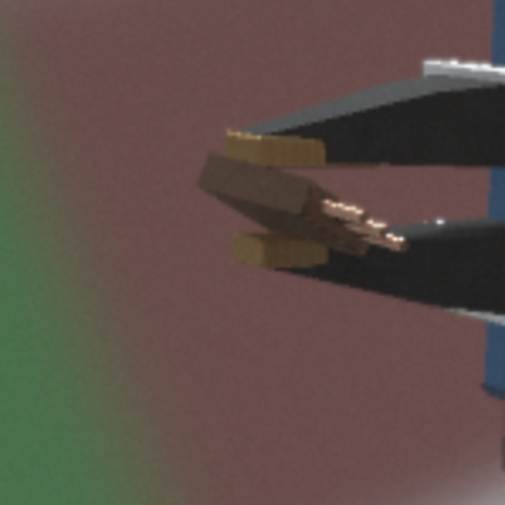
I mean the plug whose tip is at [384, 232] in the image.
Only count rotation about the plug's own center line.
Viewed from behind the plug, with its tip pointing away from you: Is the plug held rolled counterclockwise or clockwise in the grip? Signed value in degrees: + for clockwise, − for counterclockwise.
-29

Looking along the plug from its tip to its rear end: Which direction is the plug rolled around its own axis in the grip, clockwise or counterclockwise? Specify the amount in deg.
clockwise, 29°

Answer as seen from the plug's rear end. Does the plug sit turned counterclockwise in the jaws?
yes

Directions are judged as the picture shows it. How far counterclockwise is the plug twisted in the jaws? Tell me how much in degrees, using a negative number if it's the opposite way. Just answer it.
-29
